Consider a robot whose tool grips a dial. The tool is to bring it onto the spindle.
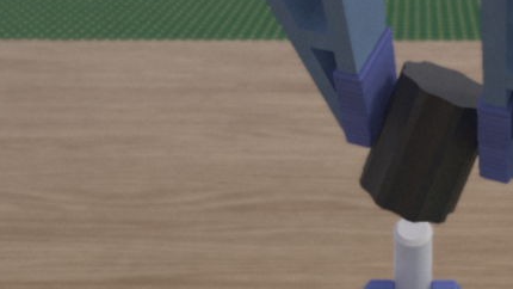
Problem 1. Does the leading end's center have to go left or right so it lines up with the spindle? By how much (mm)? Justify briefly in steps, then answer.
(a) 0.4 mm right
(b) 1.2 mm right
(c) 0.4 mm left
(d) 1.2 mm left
Leading end at x=405, y=193, spindle at x=412, y=228
Gap along the axis ≈ 12.2 mm
Pushed straight on, it lands at x=405, y=245
Its miss has a component of 6.8 px left
Scale that way ≈ 5.57 px/mm
Offset = 6.8 / 5.57 = 1.2 mm
Answer: b
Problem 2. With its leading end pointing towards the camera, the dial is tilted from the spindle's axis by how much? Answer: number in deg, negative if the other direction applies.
15
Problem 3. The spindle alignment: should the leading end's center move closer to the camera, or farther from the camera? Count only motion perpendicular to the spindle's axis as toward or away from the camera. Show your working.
Leading end at x=405, y=193, spindle at x=412, y=228
Gap along the axis ≈ 12.2 mm
Pushed straight on, it lands at x=405, y=245
Its miss has a component of 17.7 px closer to the camera
Scale that way ≈ 4.33 px/mm
Offset = 17.7 / 4.33 = 4.1 mm
Answer: Farther
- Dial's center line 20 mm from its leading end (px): x=448, y=89
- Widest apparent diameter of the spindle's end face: 30 px
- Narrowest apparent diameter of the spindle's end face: 23 px
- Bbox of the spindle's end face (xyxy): [397, 216, 427, 239]
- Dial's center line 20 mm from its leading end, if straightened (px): x=405, y=96
